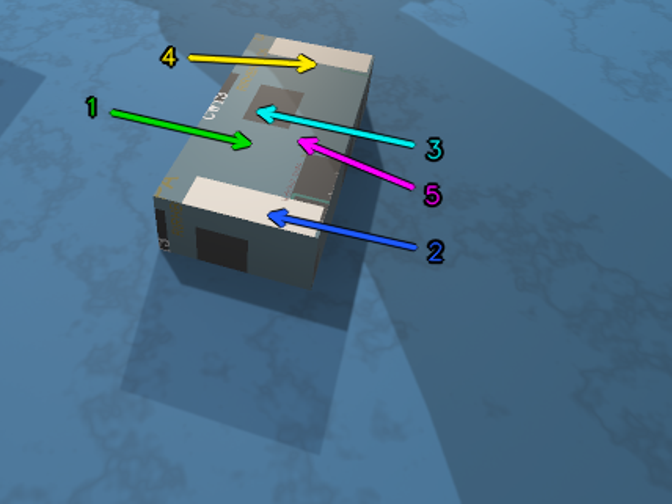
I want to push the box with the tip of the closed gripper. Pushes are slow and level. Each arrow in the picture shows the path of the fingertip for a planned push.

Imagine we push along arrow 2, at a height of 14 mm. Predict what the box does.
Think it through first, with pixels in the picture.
The push goes from [414, 247] to [271, 215].
In the picture, it goes mostly left.
The center of mass is at [279, 141]. Projected to the push's height, it's at [279, 133].
The push's line passes below the center of mass.
Pushing left, below the center of mass, turns it clockwise.
Answer: It slides, and turns clockwise by about 25° (seen from above).
